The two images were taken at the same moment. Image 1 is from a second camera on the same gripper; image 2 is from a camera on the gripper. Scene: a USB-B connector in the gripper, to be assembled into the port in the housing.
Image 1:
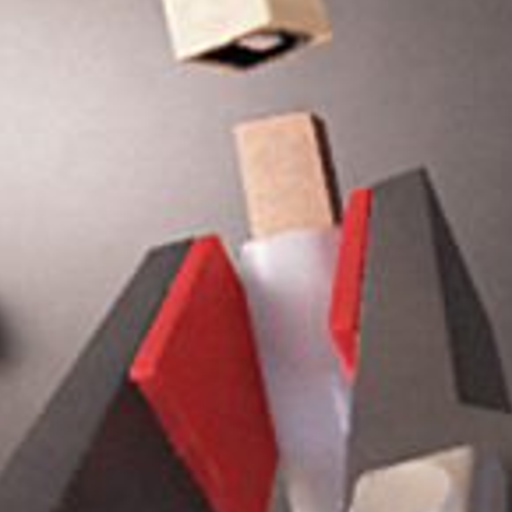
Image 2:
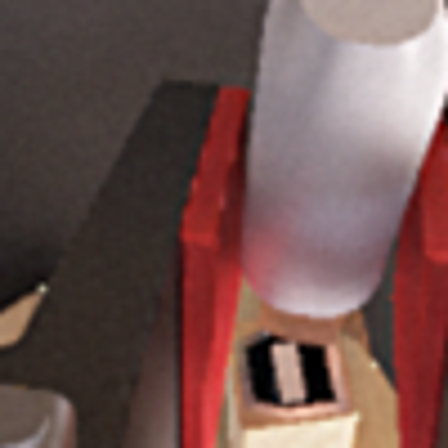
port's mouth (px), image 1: (257, 48)
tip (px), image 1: (282, 122)
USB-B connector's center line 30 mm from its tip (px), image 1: (344, 417)
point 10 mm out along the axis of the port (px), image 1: (283, 144)
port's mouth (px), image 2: (289, 369)
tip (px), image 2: (298, 304)
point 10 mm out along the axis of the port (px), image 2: (291, 324)
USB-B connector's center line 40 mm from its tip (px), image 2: (352, 69)
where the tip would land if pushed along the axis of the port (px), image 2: (296, 337)
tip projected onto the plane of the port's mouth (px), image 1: (264, 57)
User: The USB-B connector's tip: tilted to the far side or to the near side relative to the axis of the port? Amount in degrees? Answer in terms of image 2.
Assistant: far side, 4°
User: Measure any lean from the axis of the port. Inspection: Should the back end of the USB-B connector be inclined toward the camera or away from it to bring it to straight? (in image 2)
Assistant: The back end should be inclined 4° away from the camera.
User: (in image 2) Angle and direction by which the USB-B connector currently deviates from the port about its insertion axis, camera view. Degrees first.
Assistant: 13° clockwise
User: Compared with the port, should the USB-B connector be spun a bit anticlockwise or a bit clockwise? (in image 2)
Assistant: anticlockwise
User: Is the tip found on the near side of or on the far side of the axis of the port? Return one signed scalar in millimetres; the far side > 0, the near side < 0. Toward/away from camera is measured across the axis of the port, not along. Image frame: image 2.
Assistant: 3.7
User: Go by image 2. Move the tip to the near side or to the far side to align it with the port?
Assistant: near side
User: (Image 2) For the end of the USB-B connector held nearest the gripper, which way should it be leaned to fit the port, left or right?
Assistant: left
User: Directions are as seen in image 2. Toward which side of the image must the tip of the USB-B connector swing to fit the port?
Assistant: Right
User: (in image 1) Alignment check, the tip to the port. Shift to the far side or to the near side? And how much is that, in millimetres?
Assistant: near side, 3.7 mm
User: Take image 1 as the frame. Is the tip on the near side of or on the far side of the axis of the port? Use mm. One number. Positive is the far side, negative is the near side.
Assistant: 3.7
